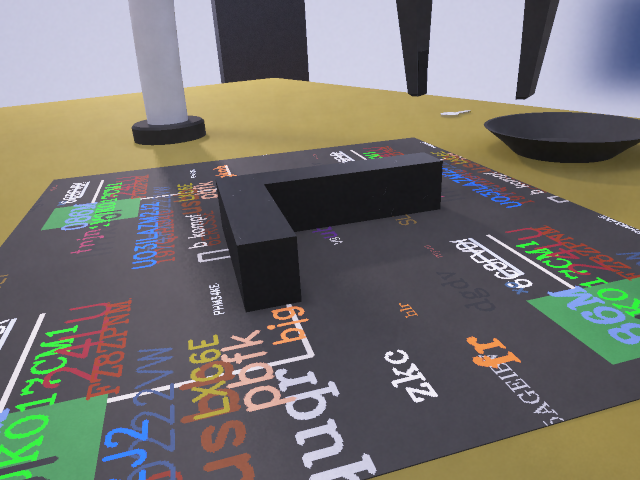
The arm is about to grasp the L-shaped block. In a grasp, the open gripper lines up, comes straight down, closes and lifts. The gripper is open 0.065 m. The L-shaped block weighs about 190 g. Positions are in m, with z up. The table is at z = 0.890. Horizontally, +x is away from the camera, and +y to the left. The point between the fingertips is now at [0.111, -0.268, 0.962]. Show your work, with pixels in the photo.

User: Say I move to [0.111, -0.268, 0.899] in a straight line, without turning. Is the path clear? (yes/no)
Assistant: Path of the gripper's tip: [467, 96] to [461, 185]
Height above the table: 0.072 m to 0.009 m
Nothing is in the way.
Answer: yes
